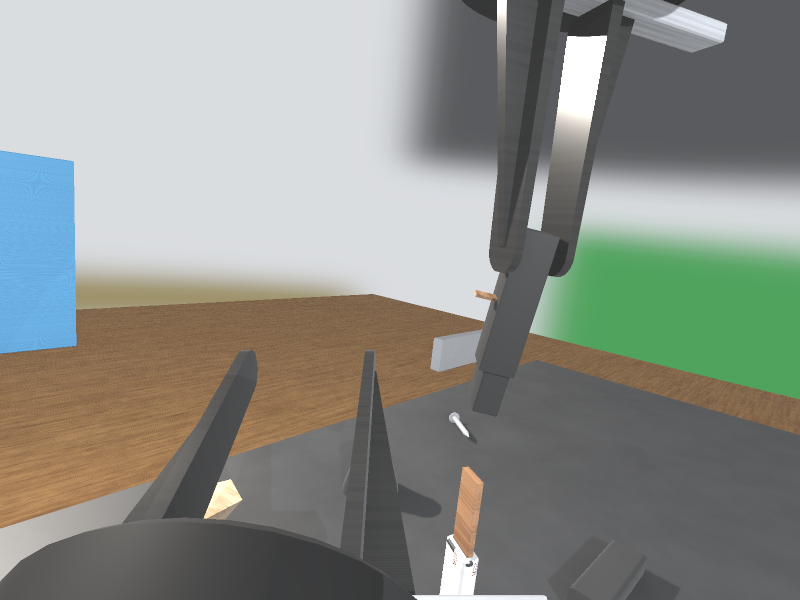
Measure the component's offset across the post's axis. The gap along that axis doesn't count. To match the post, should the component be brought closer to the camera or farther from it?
Closer

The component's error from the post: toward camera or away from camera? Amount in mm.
Away from camera, 8.0 mm.

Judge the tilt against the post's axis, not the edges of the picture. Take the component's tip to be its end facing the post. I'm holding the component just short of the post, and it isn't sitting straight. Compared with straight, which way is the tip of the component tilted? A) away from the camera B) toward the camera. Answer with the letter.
A

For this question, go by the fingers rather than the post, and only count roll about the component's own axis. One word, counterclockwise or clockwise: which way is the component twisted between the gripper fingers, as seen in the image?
clockwise

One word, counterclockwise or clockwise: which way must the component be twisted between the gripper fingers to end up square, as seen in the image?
counterclockwise

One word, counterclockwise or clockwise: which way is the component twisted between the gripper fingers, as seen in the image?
clockwise

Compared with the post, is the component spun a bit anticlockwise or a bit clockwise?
clockwise

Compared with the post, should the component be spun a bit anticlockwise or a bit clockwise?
anticlockwise

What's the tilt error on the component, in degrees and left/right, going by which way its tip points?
9° left

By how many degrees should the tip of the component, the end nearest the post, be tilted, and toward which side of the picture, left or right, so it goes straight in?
9° to the right
